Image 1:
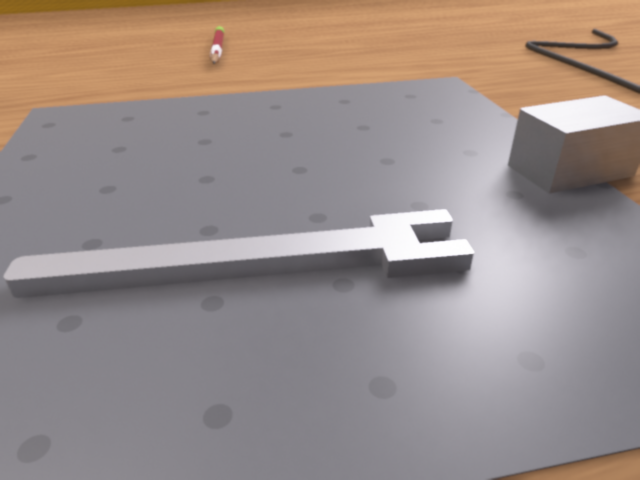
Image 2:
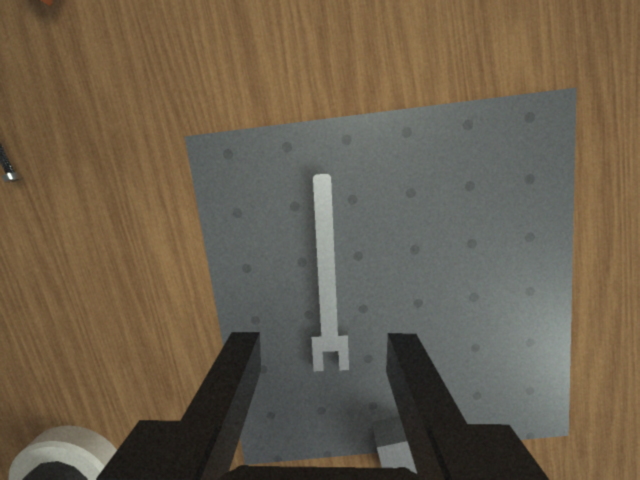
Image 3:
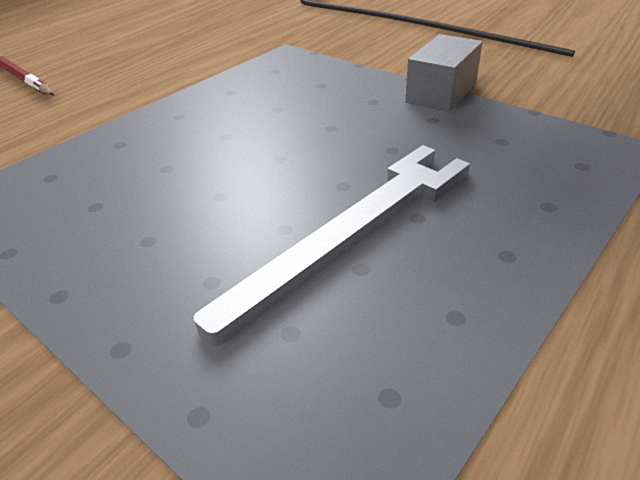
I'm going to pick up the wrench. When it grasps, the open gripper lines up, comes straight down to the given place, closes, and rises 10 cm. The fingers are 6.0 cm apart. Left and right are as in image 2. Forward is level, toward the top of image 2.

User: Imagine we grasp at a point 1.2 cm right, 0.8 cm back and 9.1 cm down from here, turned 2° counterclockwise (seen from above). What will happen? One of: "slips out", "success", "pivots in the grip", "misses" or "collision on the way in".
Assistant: misses
